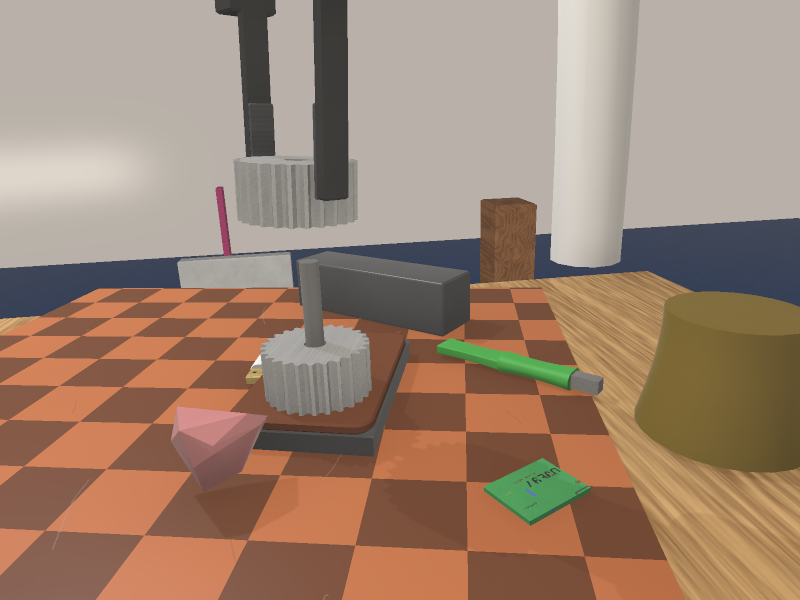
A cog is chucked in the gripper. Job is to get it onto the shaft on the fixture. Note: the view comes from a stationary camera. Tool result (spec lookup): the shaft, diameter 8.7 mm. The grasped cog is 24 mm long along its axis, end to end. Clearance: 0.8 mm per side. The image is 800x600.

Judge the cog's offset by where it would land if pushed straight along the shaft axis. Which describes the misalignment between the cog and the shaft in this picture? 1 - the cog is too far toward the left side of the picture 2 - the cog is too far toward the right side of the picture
1
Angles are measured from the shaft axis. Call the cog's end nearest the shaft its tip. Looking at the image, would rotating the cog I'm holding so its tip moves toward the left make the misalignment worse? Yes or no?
Yes
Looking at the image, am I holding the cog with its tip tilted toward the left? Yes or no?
Yes
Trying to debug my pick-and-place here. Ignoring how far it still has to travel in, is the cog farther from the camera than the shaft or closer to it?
Closer
